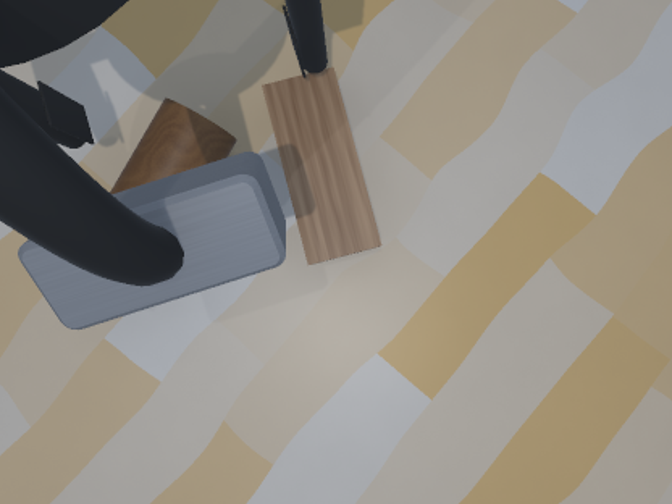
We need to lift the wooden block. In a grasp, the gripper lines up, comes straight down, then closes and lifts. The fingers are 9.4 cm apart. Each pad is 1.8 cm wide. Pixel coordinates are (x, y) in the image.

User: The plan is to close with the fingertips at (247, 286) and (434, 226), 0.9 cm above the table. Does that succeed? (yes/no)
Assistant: yes
